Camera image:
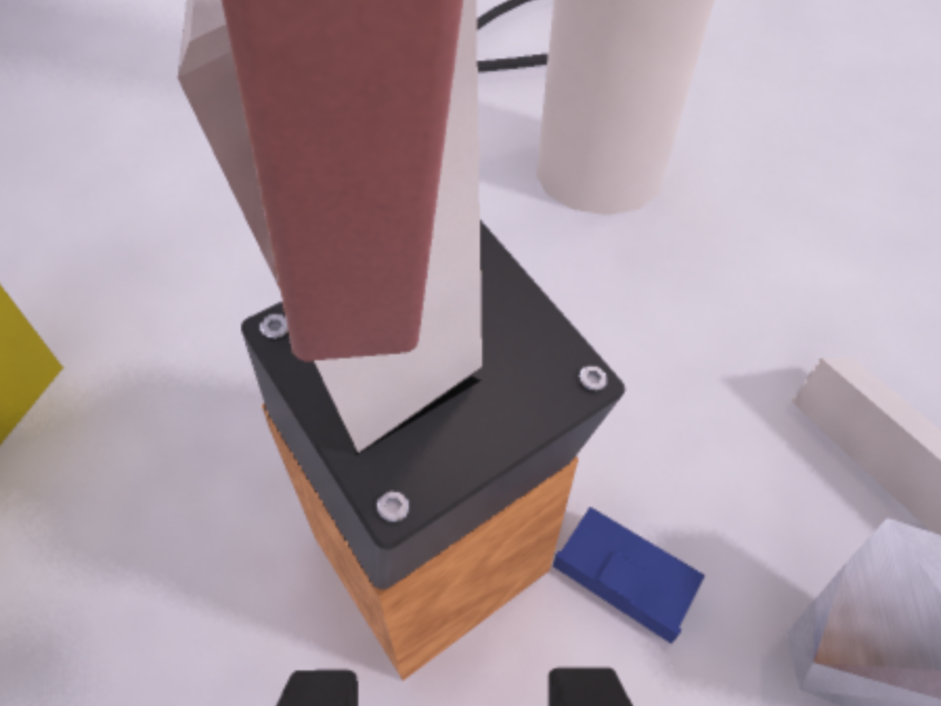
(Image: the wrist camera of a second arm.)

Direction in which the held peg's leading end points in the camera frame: [0.06, 0.48, 0.87]
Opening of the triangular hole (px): (397, 383)
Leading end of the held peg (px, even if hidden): (397, 380)
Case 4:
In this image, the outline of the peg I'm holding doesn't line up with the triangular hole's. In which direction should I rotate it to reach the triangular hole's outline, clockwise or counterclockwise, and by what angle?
Clockwise, 2°.
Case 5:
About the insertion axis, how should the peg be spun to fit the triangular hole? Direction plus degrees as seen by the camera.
CW 2°
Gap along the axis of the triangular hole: 1.3 mm
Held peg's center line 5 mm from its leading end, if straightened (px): (398, 367)
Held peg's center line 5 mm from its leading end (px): (394, 367)
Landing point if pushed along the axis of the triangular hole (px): (397, 383)
